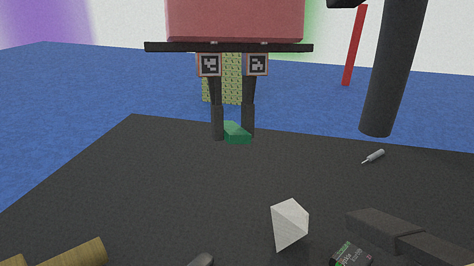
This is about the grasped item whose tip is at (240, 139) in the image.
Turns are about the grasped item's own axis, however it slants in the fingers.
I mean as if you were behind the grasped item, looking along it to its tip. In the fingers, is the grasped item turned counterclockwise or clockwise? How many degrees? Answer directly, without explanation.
Counterclockwise, 4°

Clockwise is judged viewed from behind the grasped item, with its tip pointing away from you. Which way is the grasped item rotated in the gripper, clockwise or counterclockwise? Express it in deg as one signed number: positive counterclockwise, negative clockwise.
4

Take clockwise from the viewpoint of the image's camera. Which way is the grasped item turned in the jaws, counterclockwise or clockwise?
Clockwise

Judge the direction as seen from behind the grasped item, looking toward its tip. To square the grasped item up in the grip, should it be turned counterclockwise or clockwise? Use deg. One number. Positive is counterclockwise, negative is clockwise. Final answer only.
-4
